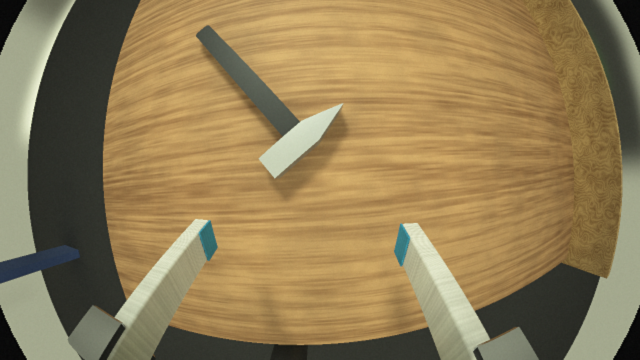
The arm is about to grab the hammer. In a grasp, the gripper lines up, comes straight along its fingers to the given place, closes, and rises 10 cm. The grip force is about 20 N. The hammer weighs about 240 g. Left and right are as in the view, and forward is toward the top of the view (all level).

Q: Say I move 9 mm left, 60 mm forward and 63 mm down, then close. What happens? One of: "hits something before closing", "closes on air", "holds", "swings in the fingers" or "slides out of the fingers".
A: holds
